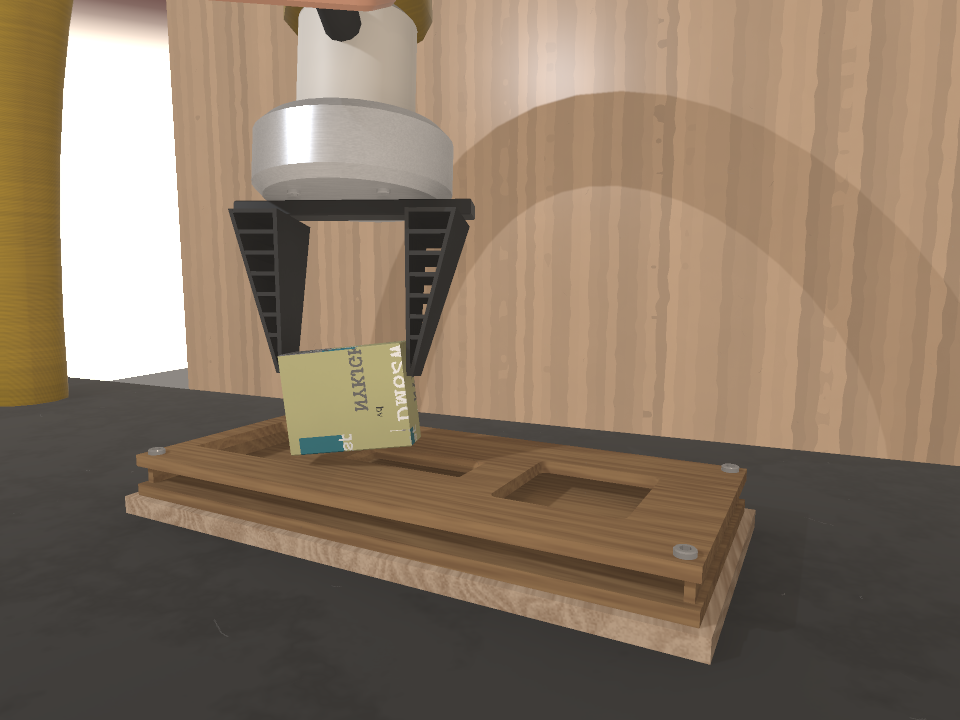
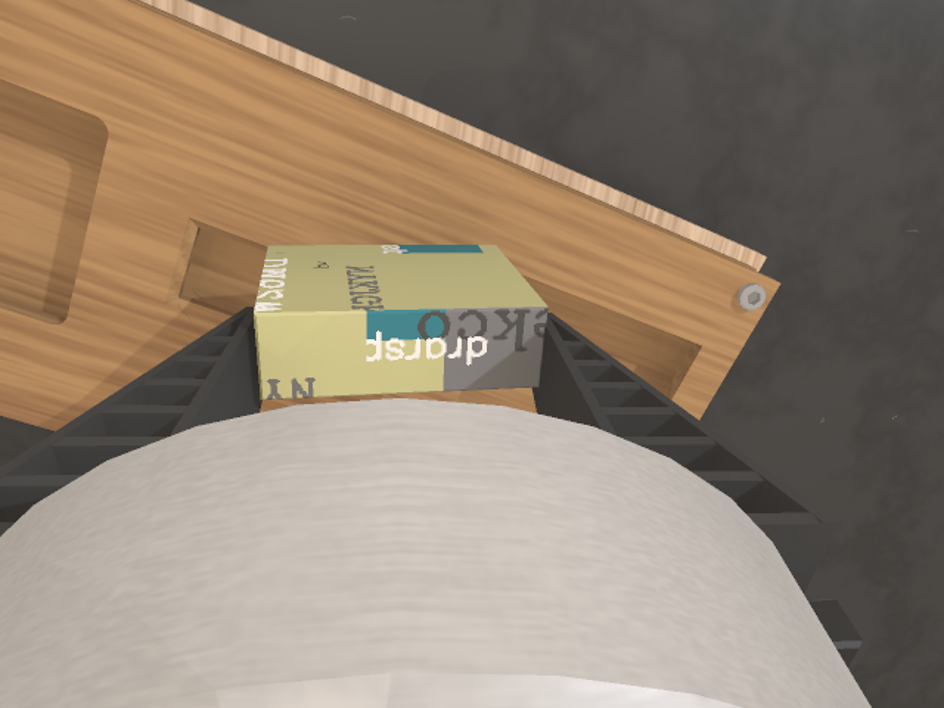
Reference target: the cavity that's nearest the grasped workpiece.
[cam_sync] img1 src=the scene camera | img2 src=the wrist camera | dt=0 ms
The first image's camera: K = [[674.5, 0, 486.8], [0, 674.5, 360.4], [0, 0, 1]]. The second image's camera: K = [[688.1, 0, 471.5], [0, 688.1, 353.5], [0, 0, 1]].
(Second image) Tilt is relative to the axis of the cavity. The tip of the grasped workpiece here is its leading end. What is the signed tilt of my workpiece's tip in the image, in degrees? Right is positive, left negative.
-7°
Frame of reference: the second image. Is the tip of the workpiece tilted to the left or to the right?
The tip is tilted to the left.
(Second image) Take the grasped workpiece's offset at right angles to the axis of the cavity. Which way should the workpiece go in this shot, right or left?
It should go left.
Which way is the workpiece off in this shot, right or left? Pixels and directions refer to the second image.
It's off to the right.
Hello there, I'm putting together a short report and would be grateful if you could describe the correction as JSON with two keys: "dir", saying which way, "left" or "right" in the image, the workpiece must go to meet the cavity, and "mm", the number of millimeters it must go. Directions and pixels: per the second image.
{"dir": "left", "mm": 17.2}
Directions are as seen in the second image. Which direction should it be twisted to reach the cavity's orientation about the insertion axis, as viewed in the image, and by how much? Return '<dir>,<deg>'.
clockwise,20
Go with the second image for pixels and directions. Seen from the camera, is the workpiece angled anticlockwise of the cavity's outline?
Yes
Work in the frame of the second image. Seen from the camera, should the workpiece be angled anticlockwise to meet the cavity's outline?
No
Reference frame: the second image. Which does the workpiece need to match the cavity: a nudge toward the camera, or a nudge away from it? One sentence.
It needs a nudge away from the camera.
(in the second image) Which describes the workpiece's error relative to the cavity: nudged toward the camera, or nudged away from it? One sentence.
It's nudged toward the camera.
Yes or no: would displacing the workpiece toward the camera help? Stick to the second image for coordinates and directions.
No
